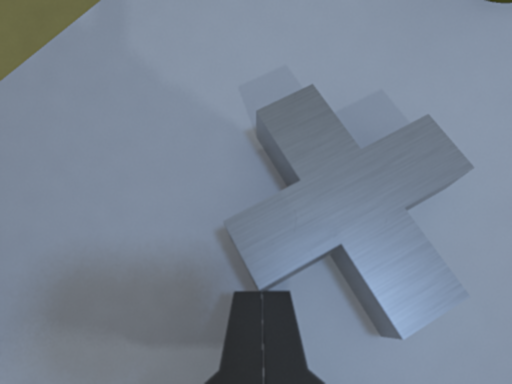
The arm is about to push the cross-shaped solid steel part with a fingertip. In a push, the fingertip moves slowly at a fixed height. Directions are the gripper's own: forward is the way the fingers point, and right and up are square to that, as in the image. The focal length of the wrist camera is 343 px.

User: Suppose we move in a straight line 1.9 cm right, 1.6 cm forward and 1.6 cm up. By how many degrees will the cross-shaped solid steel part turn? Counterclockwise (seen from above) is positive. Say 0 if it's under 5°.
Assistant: -14

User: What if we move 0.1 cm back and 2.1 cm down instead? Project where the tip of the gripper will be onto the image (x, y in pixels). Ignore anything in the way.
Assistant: (263, 355)

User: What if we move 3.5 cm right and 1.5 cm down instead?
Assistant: (360, 338)

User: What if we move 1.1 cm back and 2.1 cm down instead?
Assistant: (263, 381)
